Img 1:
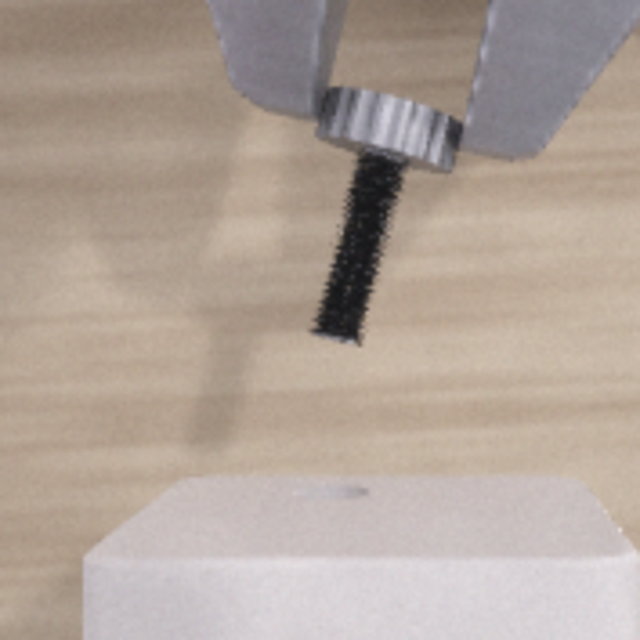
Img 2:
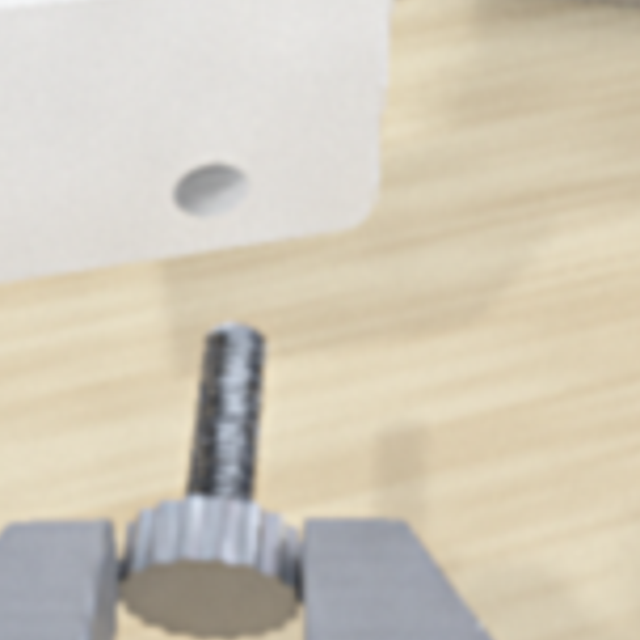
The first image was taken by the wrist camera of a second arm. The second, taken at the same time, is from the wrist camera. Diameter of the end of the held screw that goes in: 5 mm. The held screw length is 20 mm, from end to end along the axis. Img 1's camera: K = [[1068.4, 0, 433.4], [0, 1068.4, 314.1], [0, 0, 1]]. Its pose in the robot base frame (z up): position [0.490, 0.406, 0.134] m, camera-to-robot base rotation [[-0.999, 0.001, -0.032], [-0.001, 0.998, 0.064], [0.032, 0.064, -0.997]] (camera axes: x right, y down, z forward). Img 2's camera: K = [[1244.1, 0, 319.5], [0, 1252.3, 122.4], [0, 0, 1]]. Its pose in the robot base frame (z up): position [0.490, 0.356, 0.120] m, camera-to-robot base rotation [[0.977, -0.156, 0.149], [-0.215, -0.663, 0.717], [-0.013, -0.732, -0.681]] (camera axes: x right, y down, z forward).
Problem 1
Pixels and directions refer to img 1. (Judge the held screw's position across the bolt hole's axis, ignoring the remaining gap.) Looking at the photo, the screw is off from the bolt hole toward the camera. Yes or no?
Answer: No
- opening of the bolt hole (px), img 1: [330, 492]
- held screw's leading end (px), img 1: [335, 339]
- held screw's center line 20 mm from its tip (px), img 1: [395, 110]
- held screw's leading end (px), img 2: [236, 340]
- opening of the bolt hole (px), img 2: [211, 191]
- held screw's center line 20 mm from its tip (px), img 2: [209, 598]
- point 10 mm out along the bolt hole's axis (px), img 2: [232, 288]
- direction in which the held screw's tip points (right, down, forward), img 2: [0.04, -0.70, 0.71]
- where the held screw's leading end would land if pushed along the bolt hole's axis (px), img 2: [211, 219]
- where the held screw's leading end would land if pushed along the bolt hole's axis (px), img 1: [336, 484]
